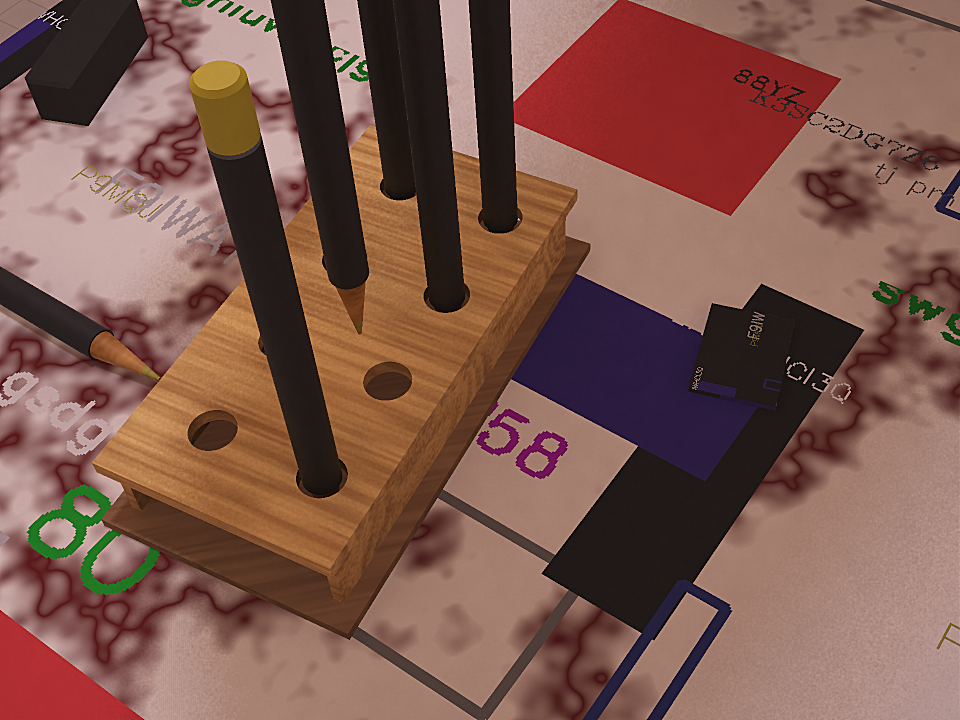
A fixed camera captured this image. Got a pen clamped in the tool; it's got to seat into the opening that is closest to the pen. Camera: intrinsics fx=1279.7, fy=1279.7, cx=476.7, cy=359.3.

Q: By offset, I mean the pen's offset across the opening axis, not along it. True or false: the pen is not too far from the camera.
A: False

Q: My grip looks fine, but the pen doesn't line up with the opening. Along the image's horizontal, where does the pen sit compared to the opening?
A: To the left of it.

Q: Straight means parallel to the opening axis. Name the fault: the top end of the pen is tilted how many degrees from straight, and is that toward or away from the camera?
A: 2.6 degrees toward the camera

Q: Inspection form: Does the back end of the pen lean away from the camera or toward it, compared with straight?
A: The back end leans 2.6° toward the camera.

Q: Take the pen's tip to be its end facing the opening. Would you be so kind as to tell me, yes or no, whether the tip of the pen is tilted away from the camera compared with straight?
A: Yes
